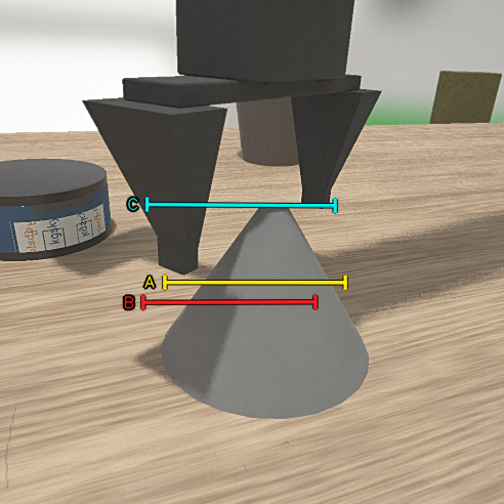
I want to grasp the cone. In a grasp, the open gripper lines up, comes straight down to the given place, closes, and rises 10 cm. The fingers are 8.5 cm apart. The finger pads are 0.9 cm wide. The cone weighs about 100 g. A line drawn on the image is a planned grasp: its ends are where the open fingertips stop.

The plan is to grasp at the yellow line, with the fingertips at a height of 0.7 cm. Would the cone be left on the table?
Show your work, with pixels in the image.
Open fingertips: (164, 282) and (345, 282)
Way in: clear.
The fingers overlap it by 0.2 cm from their tips.
They only catch its edge, so the first finger pushes it aside.
Answer: Yes
